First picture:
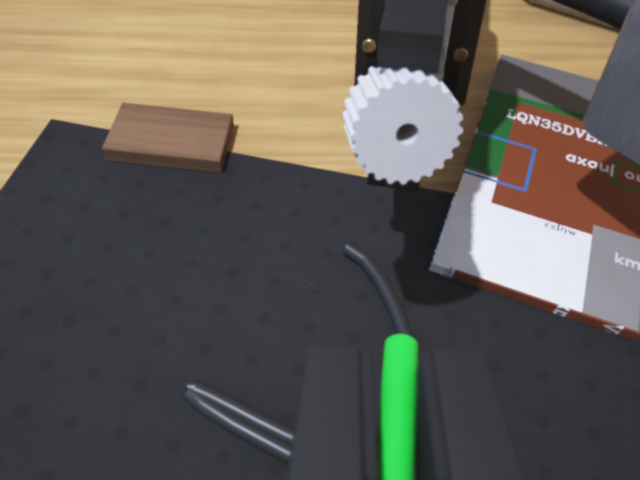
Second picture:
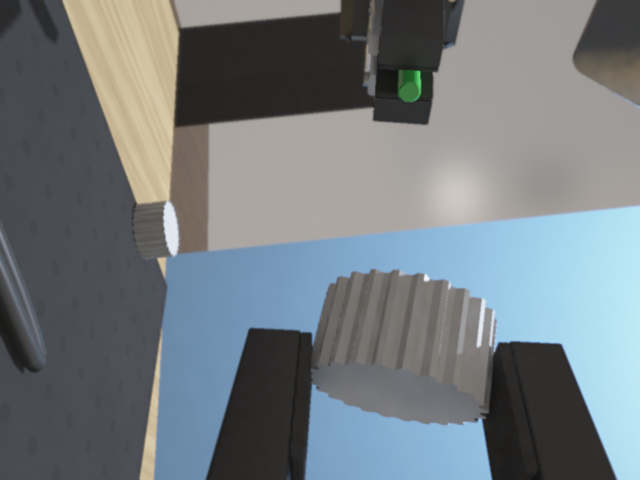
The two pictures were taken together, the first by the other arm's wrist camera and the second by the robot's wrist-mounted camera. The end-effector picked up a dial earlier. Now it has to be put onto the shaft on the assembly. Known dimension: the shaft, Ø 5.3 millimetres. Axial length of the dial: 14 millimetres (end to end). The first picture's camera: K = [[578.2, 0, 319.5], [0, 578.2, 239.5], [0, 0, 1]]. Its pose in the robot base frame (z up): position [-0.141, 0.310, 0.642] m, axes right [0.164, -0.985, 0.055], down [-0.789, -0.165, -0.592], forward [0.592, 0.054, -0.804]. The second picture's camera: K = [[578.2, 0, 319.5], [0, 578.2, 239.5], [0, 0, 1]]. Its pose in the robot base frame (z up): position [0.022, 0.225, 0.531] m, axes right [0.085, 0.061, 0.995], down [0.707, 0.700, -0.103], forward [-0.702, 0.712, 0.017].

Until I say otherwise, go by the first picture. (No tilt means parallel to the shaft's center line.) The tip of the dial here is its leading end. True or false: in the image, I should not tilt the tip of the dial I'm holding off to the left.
False

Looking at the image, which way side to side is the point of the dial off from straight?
Right

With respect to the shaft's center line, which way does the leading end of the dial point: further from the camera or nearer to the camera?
nearer

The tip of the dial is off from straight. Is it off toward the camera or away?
toward
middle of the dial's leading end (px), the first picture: [407, 134]
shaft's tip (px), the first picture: [401, 343]
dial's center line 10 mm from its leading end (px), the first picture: [398, 117]
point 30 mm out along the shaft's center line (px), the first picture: [408, 224]
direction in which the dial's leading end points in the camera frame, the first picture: [0.10, 0.57, -0.82]
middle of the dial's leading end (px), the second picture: [408, 310]
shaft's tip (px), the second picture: [409, 92]
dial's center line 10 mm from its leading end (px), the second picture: [398, 369]
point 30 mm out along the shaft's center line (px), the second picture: [409, 172]
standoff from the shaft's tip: 63.5 mm
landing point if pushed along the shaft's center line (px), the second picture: [408, 98]
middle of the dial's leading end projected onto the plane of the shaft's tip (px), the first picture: [391, 342]
